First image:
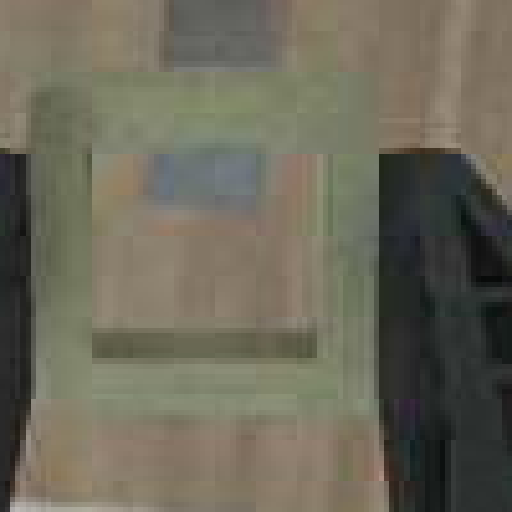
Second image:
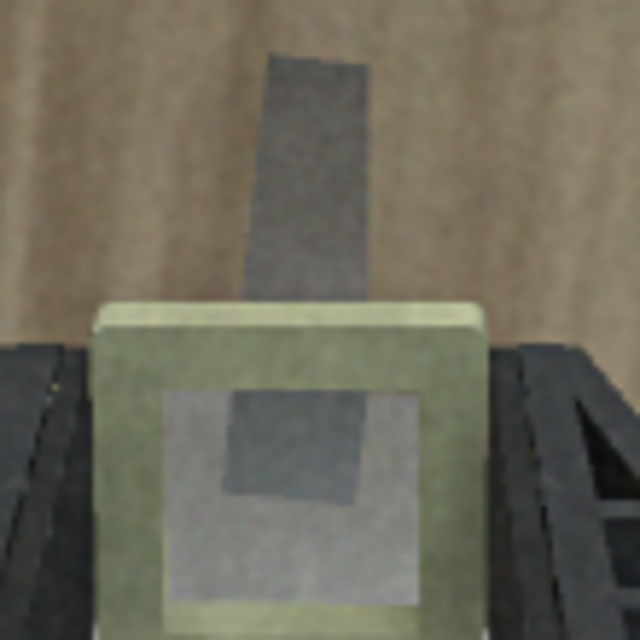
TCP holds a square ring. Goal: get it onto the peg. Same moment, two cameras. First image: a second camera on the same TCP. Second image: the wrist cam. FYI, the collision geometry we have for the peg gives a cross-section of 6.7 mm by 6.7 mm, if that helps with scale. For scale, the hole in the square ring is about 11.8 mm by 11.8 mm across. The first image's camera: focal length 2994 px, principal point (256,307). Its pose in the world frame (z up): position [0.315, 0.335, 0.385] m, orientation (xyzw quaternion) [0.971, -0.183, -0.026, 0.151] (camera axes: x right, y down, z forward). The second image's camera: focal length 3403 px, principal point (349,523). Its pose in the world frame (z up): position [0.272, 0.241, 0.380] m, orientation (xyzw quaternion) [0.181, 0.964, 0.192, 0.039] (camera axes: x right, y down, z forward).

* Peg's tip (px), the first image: (208,151)
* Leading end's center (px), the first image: (205,226)
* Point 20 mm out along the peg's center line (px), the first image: (204,253)
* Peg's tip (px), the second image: (295,437)
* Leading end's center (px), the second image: (292,485)
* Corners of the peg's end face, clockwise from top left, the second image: (234,366), (370,381), (354,506), (220,492)
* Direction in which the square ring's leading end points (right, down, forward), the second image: [0.01, -0.33, 0.94]
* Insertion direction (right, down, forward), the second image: [0.01, -0.38, 0.92]
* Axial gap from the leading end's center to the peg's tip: 10.1 mm
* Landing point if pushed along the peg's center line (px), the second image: (296,409)
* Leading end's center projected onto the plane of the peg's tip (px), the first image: (207,177)

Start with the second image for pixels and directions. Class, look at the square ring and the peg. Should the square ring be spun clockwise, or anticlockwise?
clockwise

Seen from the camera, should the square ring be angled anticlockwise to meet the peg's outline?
No

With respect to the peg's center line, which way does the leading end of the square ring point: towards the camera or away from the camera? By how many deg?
3° away

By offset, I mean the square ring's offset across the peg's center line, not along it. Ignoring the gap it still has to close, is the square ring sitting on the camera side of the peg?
Yes

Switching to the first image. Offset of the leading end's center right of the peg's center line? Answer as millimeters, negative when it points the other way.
-0.1
